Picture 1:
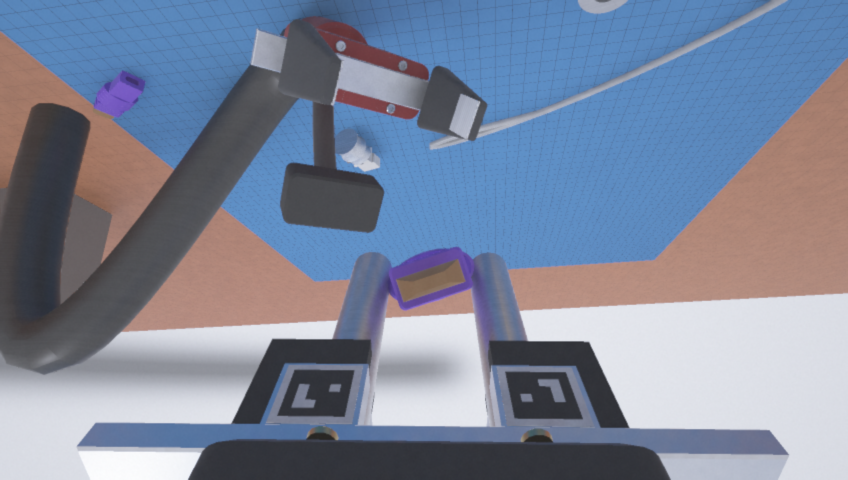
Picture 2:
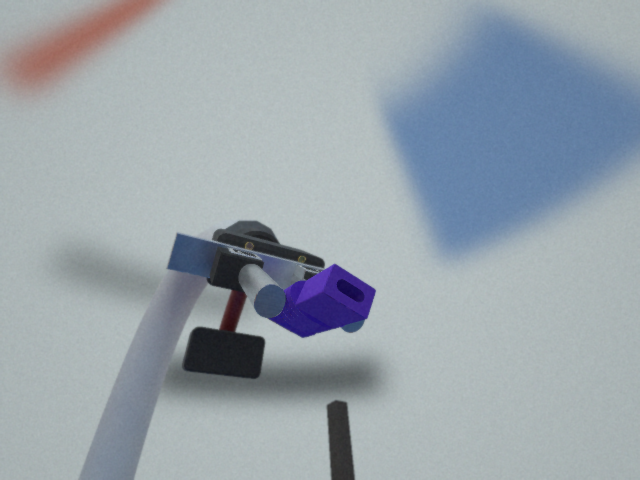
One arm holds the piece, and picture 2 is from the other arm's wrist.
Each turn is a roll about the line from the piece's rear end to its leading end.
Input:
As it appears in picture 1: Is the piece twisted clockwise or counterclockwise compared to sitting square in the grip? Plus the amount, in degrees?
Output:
counterclockwise, 19°
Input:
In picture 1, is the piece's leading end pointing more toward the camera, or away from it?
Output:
away
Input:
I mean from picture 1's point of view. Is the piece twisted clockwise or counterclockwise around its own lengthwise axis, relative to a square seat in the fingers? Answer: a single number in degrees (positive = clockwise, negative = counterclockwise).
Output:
-19
